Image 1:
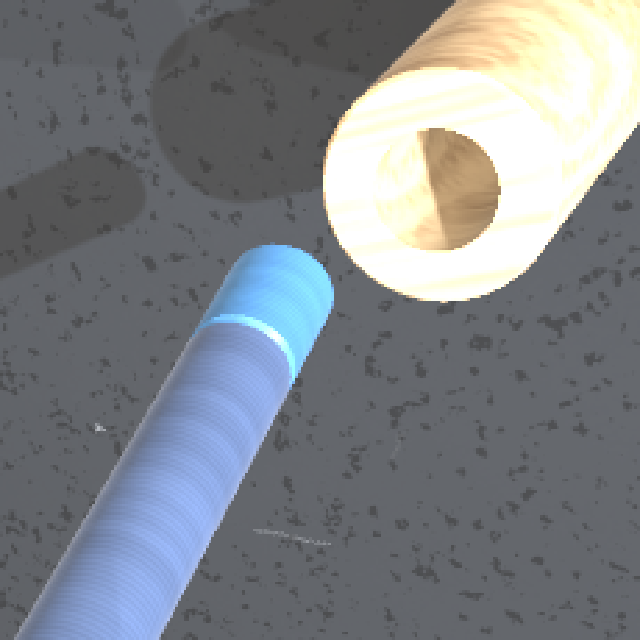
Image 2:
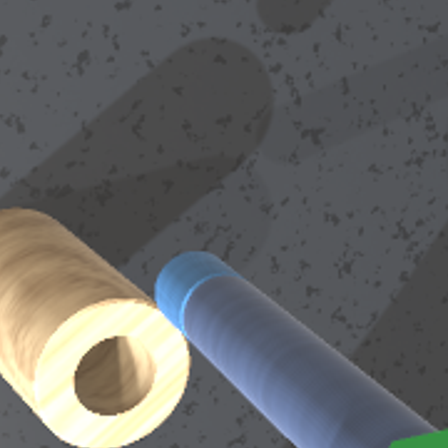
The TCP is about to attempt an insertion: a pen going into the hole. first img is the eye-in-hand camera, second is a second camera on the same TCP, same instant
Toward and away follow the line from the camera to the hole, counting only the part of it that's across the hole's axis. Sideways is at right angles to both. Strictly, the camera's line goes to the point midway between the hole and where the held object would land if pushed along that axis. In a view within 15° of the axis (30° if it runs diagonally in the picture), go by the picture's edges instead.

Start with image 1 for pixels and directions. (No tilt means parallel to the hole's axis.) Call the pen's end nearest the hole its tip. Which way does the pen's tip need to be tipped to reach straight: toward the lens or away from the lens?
Away from the lens, by 2.5°.

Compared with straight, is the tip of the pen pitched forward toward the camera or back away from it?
The tip is pitched forward toward the camera.

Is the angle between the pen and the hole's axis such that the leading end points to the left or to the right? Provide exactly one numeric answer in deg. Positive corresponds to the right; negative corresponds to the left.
-9.0

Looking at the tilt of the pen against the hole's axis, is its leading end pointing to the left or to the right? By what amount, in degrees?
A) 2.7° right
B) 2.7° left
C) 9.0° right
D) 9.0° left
D

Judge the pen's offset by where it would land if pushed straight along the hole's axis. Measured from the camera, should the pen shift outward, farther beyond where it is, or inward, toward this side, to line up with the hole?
Inward

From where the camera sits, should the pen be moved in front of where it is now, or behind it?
in front
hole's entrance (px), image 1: (435, 191)
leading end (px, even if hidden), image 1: (283, 285)
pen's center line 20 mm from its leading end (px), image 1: (206, 424)
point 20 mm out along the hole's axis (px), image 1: (338, 302)
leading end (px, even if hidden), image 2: (191, 287)
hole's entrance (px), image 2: (115, 376)
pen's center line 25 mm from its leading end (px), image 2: (260, 348)
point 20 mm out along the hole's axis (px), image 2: (184, 442)
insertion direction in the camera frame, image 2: [-0.58, -0.36, 0.73]
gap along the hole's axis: 3.4 mm
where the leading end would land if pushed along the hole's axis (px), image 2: (180, 278)
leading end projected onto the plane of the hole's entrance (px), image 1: (299, 267)
